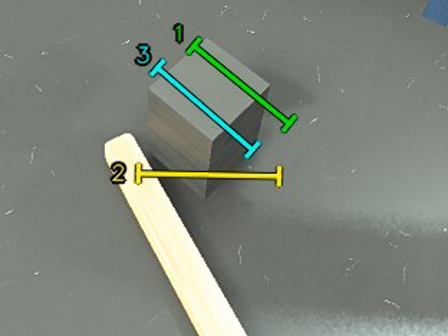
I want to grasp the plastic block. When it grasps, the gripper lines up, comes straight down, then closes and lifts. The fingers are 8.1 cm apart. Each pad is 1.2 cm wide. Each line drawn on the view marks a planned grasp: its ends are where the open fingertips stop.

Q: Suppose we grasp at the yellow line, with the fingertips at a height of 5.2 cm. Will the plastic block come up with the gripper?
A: No.
